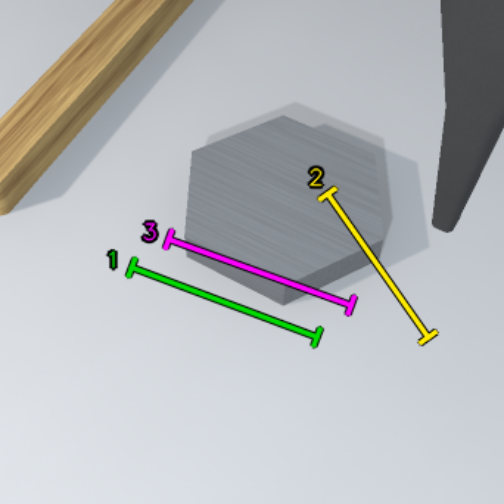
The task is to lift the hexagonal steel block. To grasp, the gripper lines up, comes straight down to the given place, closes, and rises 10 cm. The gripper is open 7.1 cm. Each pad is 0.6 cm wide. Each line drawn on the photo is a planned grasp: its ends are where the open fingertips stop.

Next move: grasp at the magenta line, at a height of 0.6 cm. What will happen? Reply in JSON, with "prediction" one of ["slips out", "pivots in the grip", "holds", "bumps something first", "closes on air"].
{"prediction": "slips out"}
